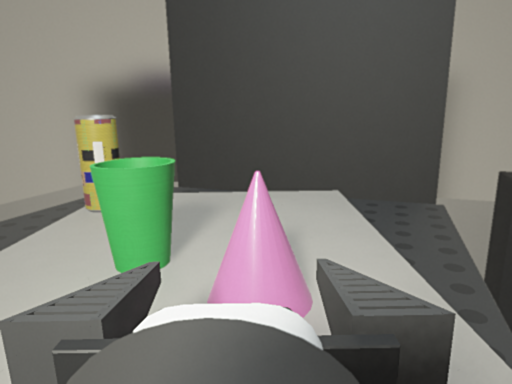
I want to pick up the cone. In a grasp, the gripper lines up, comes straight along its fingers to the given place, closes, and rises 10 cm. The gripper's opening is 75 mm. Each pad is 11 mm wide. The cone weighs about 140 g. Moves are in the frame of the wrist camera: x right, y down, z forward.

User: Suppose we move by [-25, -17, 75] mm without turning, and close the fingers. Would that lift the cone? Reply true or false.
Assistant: false
